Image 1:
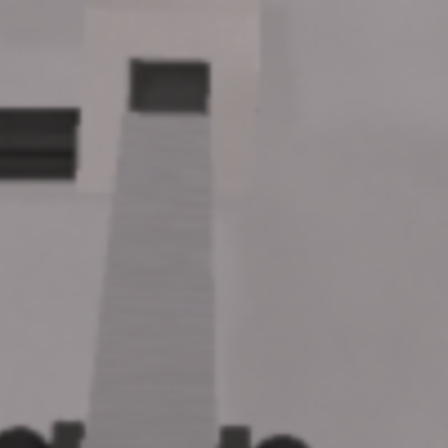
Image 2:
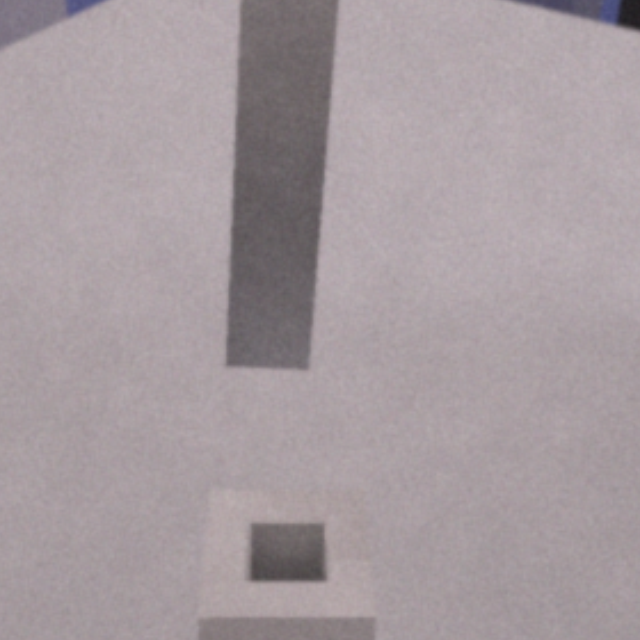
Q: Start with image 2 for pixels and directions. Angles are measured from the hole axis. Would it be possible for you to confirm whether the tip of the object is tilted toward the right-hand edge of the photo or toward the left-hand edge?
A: It is tilted toward the left-hand edge.
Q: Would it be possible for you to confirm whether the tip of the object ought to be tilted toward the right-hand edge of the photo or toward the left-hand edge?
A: It ought to be tilted toward the right-hand edge.
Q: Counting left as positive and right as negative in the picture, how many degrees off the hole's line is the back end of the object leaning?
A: -3°
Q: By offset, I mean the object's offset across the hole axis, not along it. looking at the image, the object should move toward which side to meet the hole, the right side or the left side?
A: the right side
